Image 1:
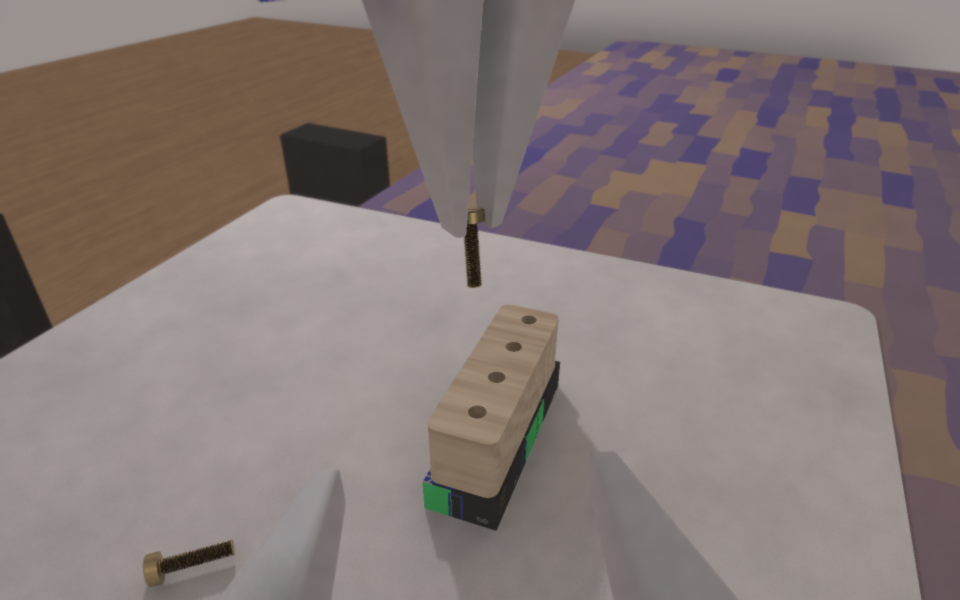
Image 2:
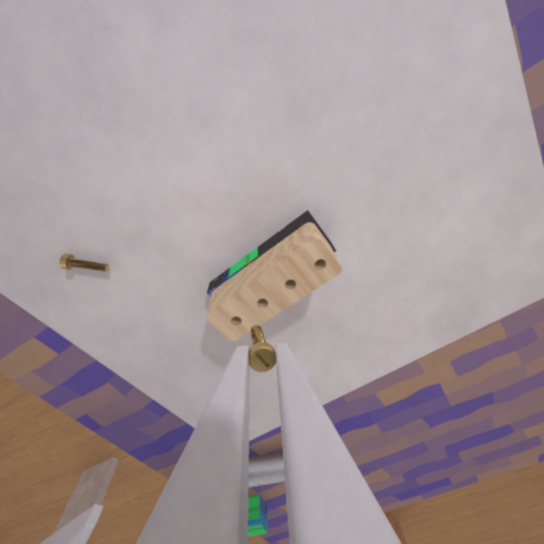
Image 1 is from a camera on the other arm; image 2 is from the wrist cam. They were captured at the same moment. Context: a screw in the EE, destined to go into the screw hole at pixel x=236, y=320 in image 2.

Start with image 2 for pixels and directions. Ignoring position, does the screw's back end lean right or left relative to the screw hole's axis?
Right

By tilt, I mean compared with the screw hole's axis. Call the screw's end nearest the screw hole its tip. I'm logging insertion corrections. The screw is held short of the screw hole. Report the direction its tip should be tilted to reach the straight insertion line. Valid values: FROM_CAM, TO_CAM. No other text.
TO_CAM

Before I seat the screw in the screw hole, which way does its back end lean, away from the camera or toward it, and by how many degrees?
Toward the camera, by 17 degrees.

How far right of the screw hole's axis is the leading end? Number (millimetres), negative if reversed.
11.6

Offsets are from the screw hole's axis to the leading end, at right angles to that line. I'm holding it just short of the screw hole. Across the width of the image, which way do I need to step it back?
To the left.

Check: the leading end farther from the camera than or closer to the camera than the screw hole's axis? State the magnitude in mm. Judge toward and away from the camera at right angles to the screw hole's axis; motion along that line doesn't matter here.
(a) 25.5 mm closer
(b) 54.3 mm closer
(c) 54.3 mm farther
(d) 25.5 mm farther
a

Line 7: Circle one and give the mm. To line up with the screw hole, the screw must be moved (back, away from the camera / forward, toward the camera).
Back, away from the camera, 25.5 mm
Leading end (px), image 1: (474, 286)
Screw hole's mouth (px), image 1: (477, 411)
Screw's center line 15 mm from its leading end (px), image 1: (471, 247)
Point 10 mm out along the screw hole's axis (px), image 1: (477, 391)
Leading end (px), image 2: (256, 330)
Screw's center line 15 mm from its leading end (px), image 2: (259, 343)
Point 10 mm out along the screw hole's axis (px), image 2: (235, 331)
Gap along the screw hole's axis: 39.1 mm
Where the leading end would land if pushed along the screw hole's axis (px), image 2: (256, 288)
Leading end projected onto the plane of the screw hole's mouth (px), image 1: (475, 365)

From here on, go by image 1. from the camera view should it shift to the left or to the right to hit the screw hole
to the right

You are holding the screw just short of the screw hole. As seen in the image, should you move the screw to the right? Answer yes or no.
Yes
